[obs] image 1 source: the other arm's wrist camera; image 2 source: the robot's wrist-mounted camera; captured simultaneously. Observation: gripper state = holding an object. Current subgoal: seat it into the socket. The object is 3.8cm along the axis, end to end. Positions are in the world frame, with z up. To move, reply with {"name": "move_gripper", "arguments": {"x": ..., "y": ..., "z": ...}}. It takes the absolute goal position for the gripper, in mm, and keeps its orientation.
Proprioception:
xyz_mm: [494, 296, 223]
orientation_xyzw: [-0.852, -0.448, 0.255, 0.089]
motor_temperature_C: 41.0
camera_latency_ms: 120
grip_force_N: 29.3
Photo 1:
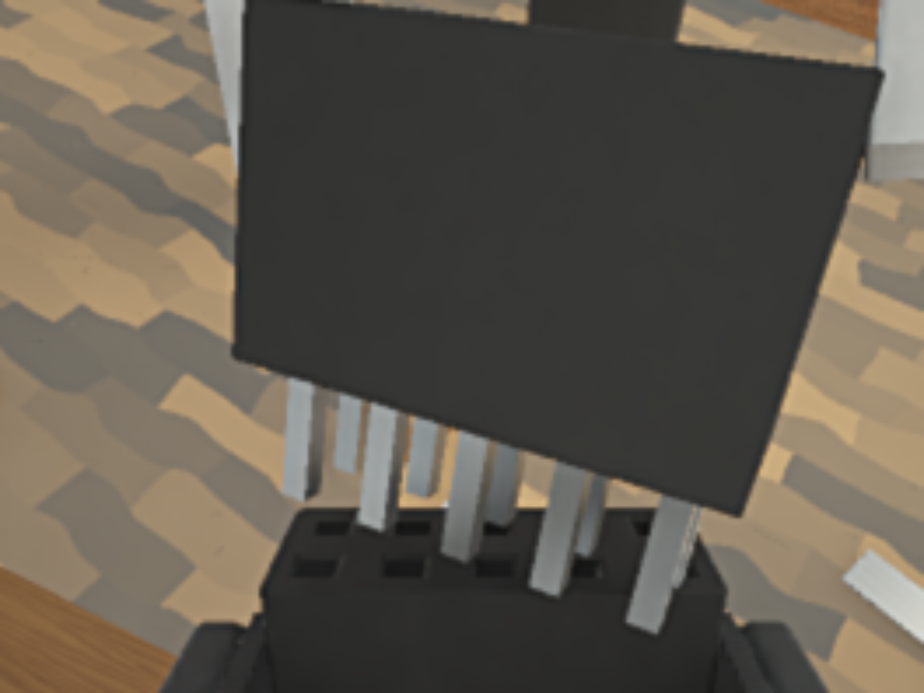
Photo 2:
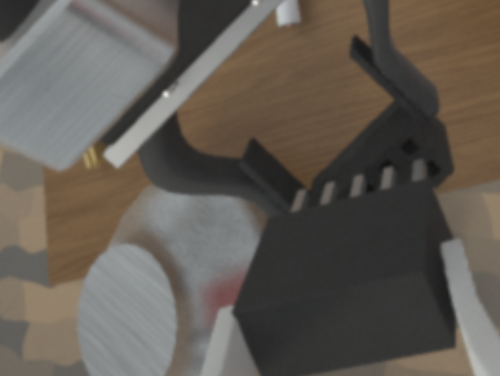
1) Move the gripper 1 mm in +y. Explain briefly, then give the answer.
Now at [494, 296, 223]
Move by [0, 1, 0]
x: 494 + 0 = 494
y: 296 + 1 = 297
z: 223 + 0 = 223
Answer: {"name": "move_gripper", "arguments": {"x": 494, "y": 297, "z": 223}}
